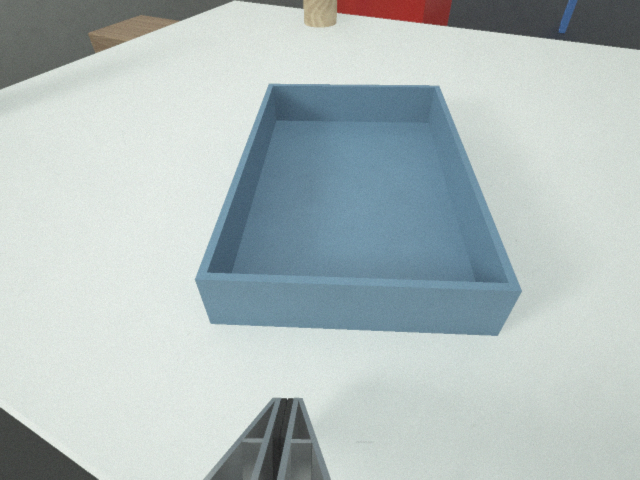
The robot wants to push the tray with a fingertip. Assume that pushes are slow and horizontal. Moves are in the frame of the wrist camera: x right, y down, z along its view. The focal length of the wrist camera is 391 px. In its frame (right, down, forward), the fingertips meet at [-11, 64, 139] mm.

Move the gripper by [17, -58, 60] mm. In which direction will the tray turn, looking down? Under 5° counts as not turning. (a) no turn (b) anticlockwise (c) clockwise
a

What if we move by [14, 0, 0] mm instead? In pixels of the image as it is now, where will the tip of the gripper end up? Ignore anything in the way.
[327, 420]

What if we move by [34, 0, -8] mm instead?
[387, 432]
